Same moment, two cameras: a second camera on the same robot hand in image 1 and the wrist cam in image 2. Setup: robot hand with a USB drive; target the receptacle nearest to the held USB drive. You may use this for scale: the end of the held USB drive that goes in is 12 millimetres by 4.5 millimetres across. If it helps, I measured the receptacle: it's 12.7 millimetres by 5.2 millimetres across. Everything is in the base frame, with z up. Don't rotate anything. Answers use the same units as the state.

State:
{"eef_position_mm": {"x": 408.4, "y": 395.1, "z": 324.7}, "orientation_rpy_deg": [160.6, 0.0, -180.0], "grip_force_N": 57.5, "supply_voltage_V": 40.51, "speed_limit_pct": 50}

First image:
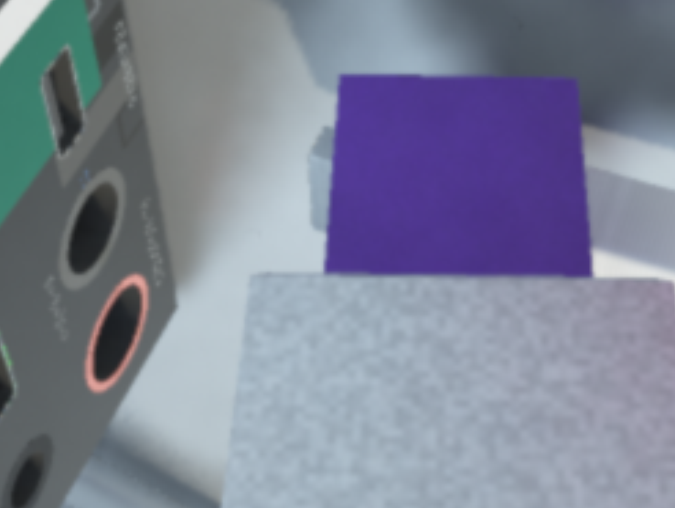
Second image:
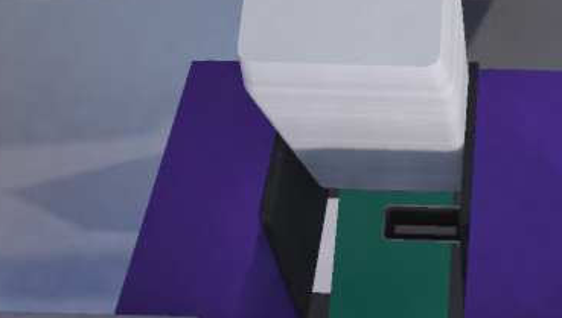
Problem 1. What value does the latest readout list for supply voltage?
40.51 V

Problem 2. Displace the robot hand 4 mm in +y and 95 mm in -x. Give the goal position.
{"x": 313.4, "y": 399.1, "z": 324.7}
